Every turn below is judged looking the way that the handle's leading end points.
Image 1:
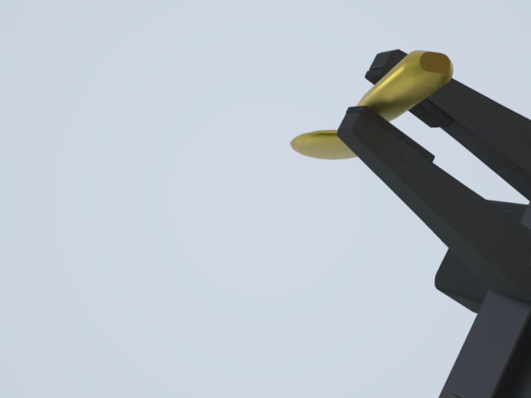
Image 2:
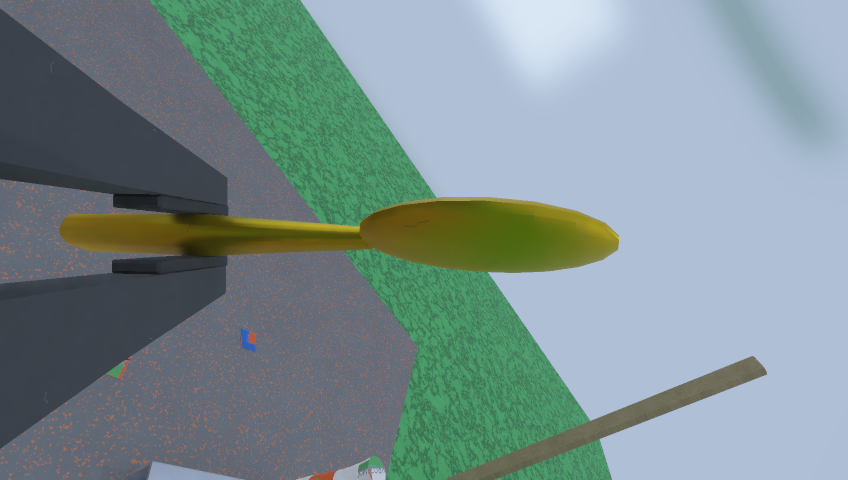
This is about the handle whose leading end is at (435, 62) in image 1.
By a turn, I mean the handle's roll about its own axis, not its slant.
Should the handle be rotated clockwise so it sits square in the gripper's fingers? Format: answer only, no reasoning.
no
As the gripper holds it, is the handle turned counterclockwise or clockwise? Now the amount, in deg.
clockwise, 22°
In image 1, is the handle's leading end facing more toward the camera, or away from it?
toward
